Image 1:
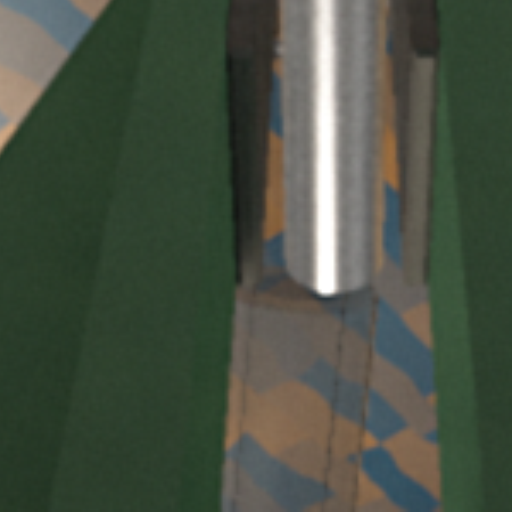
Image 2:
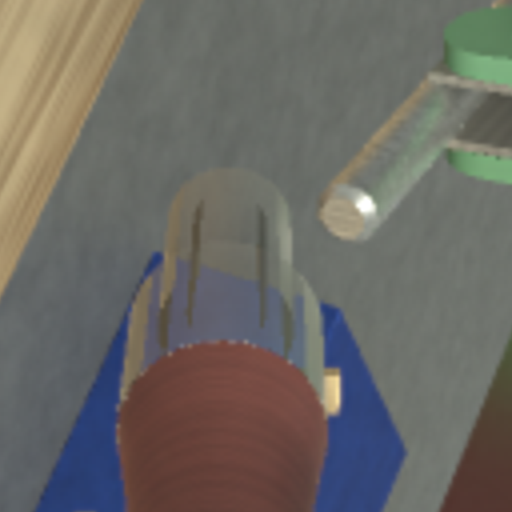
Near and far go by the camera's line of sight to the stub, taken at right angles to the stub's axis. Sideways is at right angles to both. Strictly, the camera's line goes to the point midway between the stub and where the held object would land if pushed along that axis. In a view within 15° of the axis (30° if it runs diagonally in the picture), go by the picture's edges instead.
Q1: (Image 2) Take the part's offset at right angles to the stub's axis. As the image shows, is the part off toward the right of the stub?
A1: No

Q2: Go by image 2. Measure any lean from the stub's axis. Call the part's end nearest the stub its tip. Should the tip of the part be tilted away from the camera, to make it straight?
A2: No

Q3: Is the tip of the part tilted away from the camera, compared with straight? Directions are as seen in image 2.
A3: Yes

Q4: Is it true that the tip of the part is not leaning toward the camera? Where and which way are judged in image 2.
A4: Yes

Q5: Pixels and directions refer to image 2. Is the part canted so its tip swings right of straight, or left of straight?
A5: Left

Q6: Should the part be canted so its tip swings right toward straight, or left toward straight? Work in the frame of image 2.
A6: Right
